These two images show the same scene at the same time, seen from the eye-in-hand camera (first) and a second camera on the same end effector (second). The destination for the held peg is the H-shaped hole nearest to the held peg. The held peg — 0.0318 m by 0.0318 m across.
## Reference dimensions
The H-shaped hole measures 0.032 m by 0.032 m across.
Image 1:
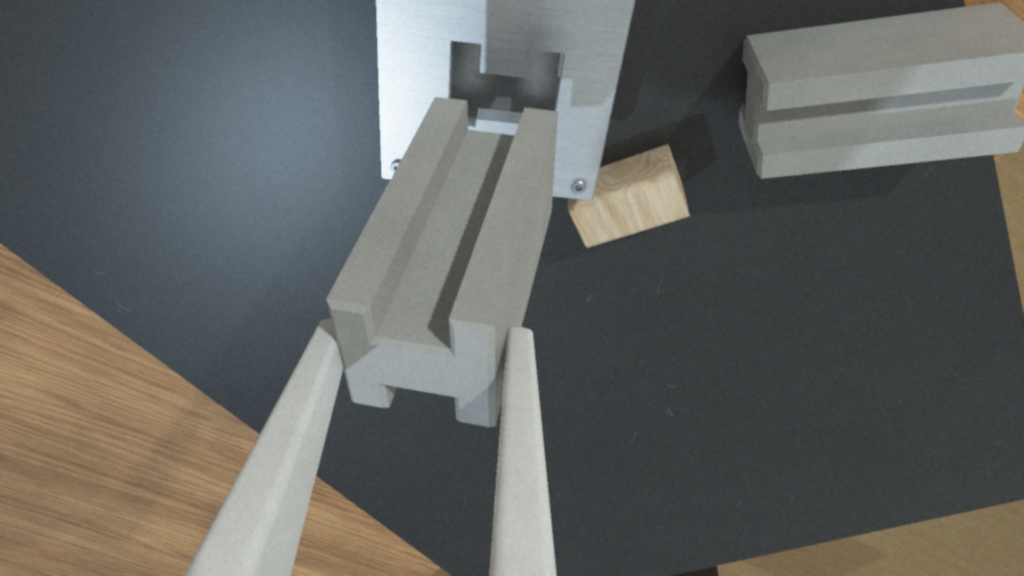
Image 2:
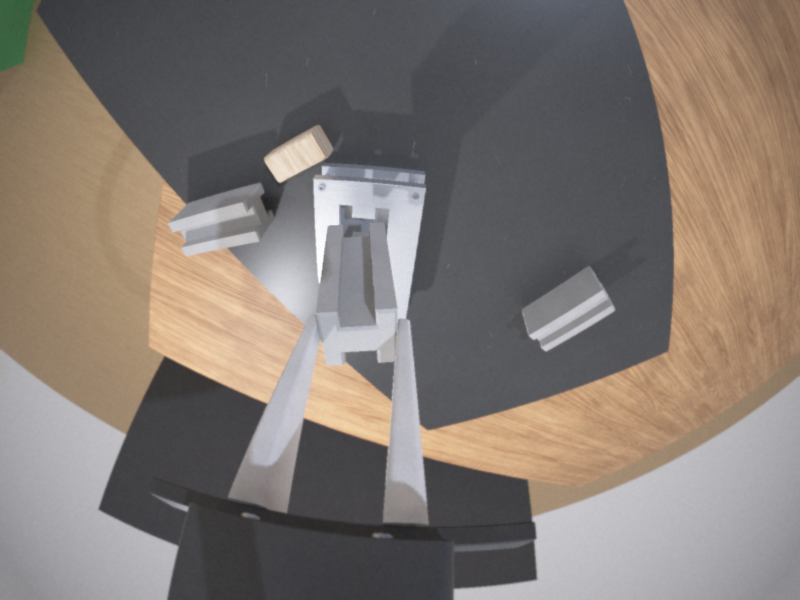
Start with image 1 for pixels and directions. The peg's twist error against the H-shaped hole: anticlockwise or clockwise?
The twist error is anticlockwise.

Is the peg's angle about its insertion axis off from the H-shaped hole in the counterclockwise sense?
Yes.

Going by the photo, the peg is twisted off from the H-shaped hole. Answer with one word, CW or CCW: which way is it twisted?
CCW

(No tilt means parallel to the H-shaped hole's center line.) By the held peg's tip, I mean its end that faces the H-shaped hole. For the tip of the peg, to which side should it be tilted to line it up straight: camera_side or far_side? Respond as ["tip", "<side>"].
["tip", "far_side"]

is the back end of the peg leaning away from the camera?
yes

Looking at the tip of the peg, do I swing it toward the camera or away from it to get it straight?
Away

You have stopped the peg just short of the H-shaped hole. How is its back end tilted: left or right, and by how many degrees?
Left, 8.5°

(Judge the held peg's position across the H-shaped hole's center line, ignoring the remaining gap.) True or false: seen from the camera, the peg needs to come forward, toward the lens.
True
